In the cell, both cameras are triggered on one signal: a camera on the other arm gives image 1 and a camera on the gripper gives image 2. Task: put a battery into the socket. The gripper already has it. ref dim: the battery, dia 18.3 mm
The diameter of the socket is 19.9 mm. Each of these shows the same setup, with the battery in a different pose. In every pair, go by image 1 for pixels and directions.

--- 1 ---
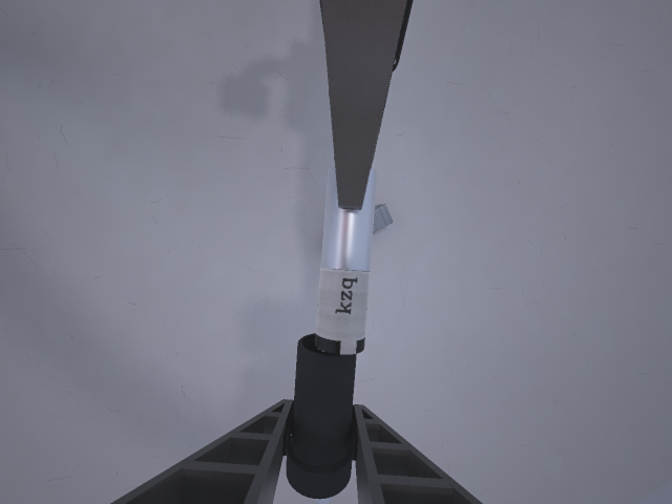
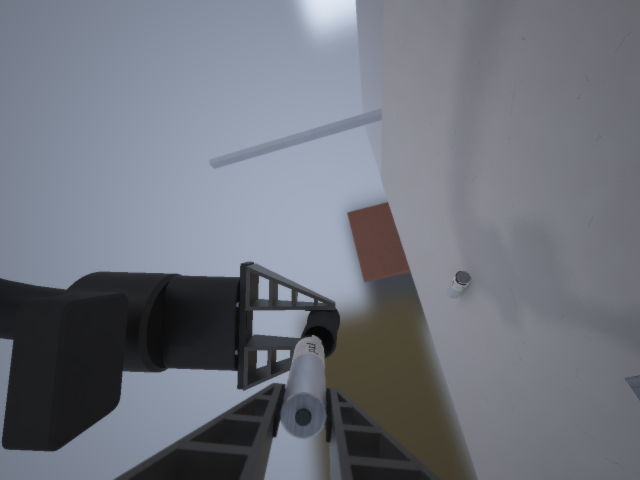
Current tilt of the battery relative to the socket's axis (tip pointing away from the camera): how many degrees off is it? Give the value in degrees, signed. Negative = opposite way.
-5
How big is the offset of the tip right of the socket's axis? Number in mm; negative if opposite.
5
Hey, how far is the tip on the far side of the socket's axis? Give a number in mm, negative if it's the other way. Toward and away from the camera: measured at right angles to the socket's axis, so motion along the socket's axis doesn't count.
-5
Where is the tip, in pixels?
(339, 346)
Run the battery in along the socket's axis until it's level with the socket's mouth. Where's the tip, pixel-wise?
(339, 349)

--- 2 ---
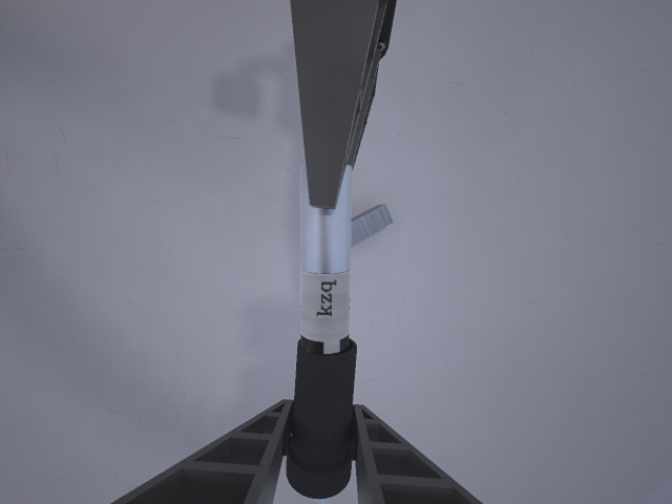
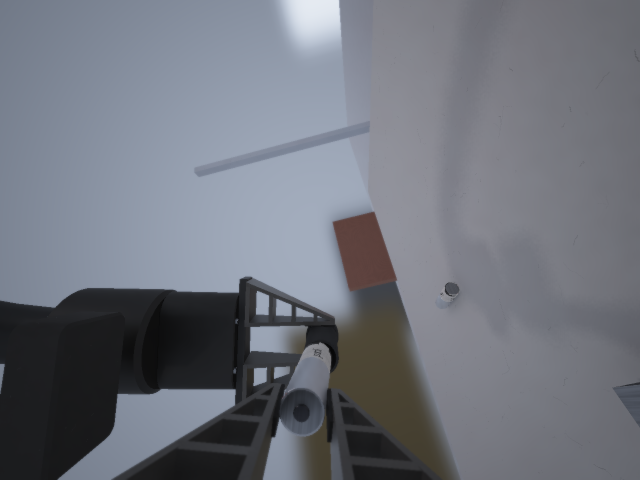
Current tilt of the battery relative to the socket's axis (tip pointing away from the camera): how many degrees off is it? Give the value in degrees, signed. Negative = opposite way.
3
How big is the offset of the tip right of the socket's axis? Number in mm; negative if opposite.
-1
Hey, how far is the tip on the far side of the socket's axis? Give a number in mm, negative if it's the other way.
-2
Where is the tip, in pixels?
(325, 343)
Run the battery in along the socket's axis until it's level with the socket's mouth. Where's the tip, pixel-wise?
(324, 345)

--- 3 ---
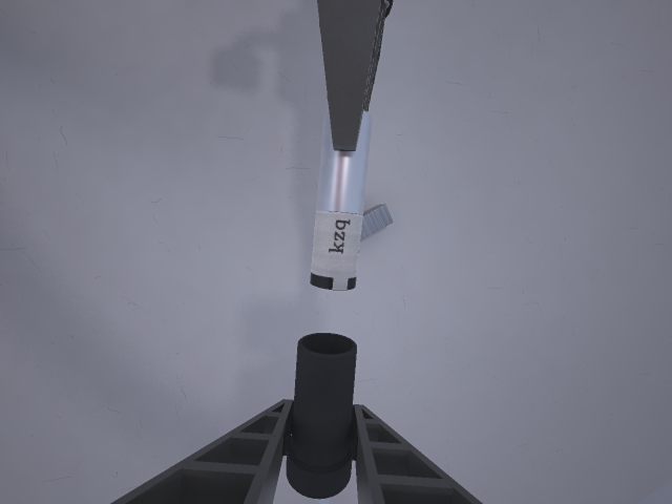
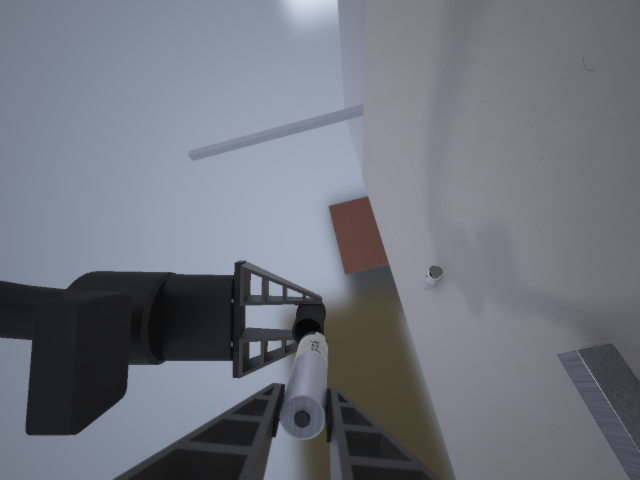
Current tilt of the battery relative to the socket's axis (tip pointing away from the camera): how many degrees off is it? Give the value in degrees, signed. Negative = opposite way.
1
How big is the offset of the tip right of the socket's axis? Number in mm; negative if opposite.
0
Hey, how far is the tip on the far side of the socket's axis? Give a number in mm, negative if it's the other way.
5
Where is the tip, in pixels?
(332, 285)
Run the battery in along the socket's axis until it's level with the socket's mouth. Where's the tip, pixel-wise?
(328, 338)
